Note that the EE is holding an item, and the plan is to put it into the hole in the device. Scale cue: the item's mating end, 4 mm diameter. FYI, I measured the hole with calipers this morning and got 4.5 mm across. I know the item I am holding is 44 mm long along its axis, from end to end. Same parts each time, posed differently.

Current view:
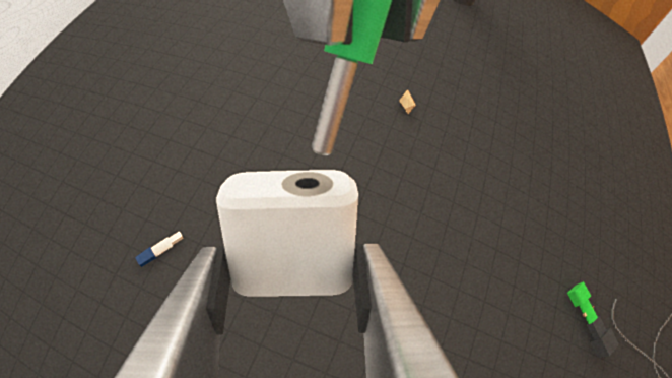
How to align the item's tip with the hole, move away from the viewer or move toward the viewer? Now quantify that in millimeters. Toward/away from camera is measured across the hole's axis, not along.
2 mm toward
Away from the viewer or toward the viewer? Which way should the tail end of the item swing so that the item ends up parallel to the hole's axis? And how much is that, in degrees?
6.8° toward
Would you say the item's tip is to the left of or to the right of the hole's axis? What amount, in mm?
2 mm right
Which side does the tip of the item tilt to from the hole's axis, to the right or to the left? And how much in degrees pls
14.7° left
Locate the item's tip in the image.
(320, 152)
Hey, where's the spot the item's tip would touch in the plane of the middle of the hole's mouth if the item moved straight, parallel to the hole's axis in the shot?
(320, 178)

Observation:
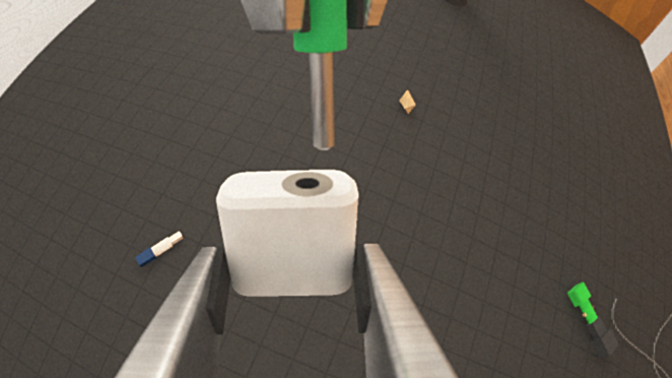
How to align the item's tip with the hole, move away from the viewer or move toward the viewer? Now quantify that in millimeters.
2 mm toward
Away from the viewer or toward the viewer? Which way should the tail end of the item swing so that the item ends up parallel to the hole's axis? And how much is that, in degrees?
1.4° away
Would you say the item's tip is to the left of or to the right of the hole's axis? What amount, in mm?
3 mm right
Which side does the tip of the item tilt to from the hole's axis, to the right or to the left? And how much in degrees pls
1.9° right
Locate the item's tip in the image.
(323, 146)
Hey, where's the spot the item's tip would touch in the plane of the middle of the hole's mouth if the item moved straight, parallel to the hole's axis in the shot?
(323, 179)

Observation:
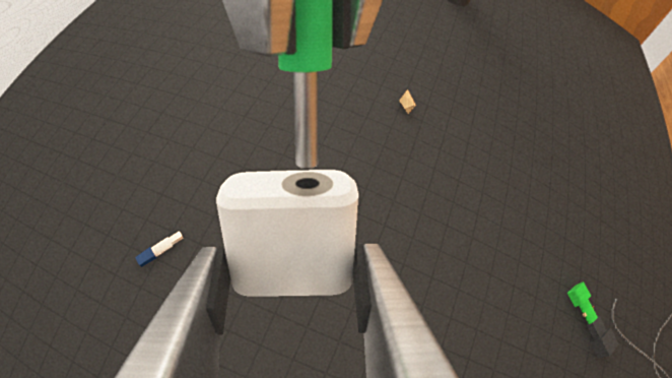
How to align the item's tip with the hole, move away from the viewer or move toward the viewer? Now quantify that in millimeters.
0 mm
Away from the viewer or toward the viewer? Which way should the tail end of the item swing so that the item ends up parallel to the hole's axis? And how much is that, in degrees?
0.0°
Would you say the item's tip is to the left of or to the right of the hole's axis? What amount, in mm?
0 mm
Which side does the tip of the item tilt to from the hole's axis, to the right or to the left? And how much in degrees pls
0.0°
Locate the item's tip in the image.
(307, 165)
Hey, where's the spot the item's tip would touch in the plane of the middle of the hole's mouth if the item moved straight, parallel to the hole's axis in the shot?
(307, 183)

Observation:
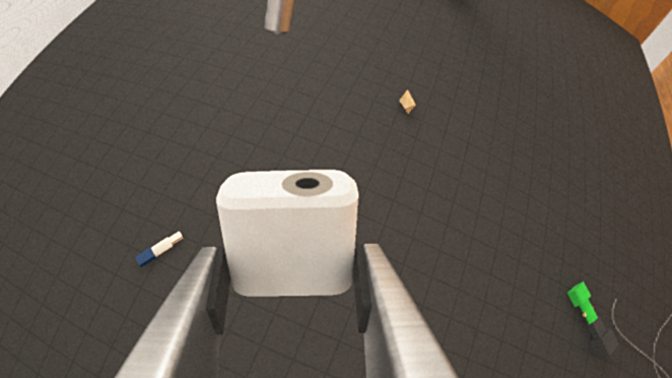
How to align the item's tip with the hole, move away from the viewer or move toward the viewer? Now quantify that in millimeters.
1 mm away
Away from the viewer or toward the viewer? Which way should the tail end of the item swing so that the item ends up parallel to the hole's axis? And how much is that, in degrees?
6.8° away
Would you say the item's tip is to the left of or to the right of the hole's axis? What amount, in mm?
4 mm left
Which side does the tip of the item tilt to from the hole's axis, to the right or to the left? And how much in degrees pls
10.2° left
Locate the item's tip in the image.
(276, 32)
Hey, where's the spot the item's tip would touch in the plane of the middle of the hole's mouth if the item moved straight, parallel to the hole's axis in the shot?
(284, 185)
